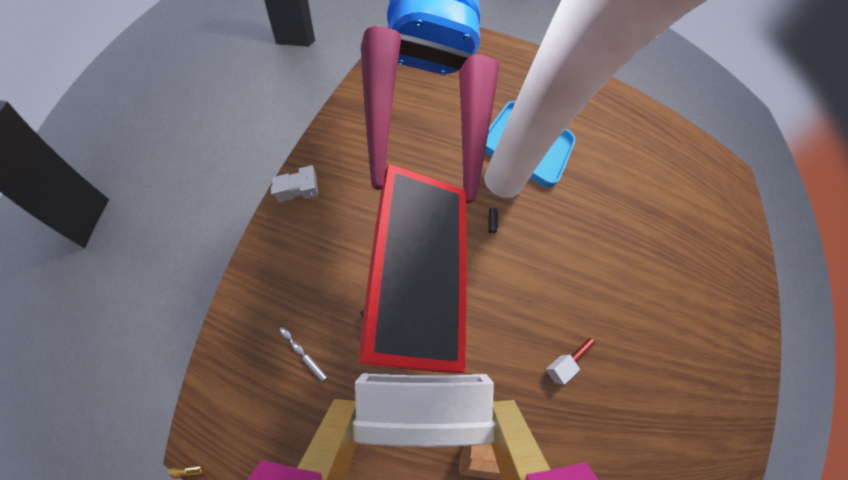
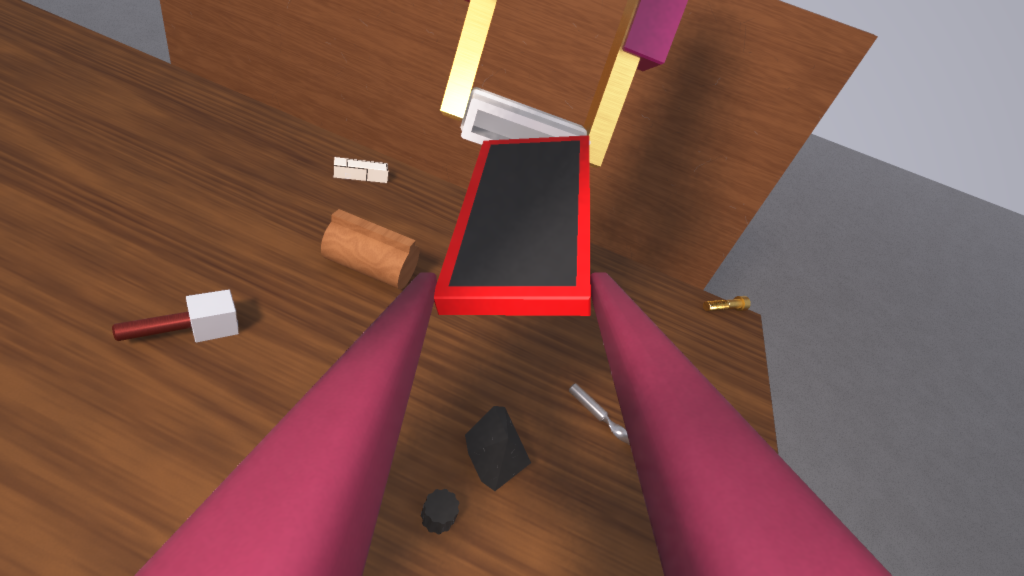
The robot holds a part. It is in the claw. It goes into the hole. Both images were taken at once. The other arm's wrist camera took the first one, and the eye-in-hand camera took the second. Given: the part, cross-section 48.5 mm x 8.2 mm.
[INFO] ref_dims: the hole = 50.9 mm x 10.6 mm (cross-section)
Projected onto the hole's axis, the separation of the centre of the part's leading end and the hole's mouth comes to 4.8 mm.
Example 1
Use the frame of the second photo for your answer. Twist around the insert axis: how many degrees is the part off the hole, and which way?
25°, counterclockwise
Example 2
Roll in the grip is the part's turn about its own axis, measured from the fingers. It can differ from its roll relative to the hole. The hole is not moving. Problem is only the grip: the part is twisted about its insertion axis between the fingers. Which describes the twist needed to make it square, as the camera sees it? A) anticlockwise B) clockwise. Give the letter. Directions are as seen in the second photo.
B
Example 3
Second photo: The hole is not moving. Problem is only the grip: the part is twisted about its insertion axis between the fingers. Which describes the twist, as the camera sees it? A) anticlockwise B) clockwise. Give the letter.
A
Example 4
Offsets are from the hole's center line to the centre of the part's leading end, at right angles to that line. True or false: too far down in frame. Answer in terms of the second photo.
True
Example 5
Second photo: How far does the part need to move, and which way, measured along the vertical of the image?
2.0 mm toward the top
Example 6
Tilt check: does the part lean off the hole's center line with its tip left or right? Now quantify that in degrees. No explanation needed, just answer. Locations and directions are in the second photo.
right, 8°
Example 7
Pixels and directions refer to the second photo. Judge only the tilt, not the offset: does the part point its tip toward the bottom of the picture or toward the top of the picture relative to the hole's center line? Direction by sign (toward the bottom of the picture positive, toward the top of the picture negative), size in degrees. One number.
-15
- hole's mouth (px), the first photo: (424, 380)
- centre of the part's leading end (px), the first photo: (413, 369)
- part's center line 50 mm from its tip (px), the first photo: (420, 266)
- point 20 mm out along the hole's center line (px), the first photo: (424, 336)
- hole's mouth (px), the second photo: (526, 139)
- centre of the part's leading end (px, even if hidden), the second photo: (536, 145)
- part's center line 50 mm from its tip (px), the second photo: (526, 207)
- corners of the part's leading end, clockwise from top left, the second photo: (484, 141), (588, 135), (588, 150), (487, 154)
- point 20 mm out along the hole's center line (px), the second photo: (528, 149)
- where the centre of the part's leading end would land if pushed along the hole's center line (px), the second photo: (535, 143)
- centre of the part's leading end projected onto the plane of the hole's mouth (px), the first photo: (413, 379)
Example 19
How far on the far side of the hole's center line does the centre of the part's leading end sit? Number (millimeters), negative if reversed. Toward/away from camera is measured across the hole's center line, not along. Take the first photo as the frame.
0.5
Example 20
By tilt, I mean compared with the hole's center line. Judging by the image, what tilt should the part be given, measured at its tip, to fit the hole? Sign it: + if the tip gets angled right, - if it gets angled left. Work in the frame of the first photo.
3°
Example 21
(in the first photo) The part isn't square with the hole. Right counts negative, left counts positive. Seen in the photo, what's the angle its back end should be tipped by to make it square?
3°
